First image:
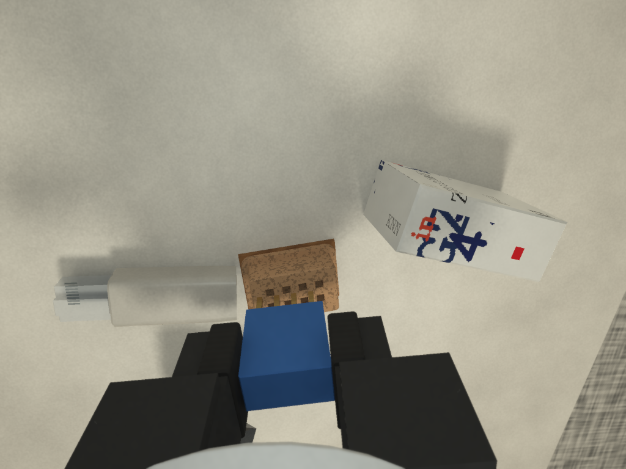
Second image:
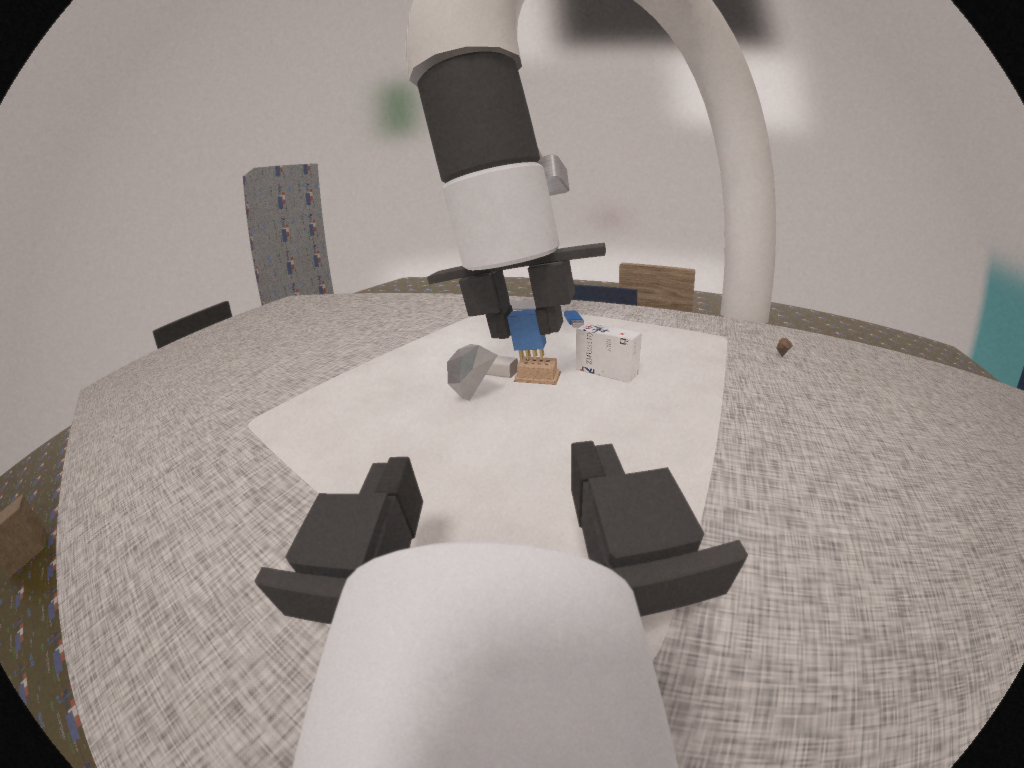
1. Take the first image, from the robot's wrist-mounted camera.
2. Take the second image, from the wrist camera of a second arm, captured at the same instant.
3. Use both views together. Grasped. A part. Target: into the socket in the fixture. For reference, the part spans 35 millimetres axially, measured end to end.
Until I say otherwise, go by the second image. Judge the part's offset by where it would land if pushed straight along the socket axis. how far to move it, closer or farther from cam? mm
closer, 0.9 mm

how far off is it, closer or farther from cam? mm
farther, 0.9 mm

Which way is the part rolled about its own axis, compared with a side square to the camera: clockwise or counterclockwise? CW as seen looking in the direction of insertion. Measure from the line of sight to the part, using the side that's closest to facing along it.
Clockwise

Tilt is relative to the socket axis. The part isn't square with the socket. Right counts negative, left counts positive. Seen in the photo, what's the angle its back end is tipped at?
6.2°

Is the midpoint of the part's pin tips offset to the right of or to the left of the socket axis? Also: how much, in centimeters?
0.32 cm left

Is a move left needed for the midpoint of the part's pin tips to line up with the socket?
No

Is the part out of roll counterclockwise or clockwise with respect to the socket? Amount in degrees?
0.1° clockwise

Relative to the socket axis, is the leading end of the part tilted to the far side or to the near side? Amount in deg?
0.3° to the near side

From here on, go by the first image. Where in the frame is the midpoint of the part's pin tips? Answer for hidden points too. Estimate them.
(286, 303)

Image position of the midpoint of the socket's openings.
(295, 295)

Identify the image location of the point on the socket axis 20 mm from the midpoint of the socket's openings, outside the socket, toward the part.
(305, 335)

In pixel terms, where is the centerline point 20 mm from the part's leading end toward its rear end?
(287, 347)

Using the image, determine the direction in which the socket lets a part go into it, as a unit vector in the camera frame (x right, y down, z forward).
[-0.17, -0.41, 0.90]

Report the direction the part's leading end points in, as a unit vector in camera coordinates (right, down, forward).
[-0.07, -0.44, 0.89]

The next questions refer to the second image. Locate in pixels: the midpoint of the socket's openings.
(537, 361)

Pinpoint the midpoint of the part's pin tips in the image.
(532, 357)

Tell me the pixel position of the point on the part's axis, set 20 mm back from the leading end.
(527, 332)

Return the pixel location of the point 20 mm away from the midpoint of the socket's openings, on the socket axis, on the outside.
(535, 336)

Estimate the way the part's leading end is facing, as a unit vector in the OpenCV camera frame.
[0.18, 0.86, 0.48]

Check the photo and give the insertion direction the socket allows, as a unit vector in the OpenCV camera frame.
[0.07, 0.86, 0.50]

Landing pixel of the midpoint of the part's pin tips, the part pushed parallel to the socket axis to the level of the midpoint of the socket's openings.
(532, 361)

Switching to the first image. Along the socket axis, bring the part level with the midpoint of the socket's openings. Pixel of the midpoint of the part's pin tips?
(285, 297)
